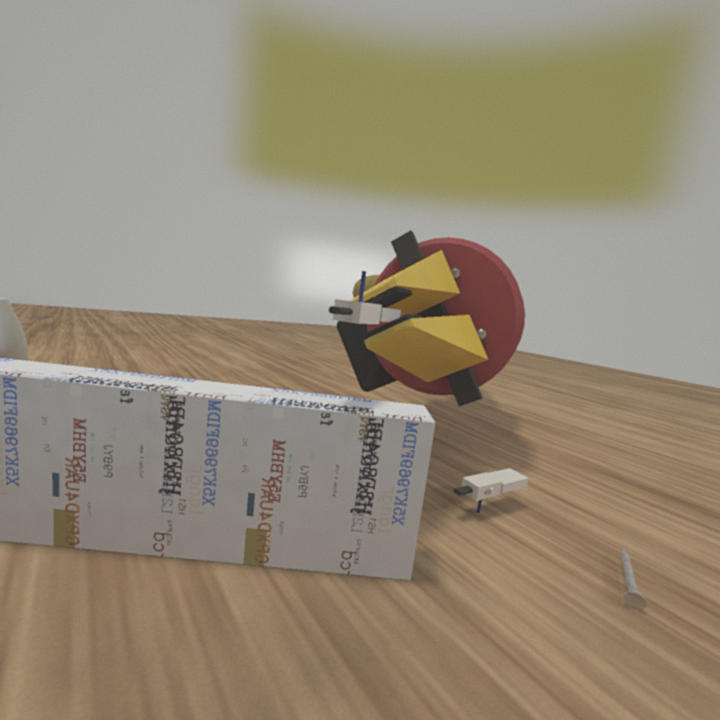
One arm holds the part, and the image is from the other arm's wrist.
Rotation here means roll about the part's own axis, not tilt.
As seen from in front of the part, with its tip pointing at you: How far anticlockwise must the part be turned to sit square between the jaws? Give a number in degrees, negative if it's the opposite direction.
31
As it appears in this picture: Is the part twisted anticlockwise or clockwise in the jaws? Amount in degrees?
31 degrees clockwise
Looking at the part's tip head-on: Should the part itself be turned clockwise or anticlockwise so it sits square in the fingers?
Anticlockwise
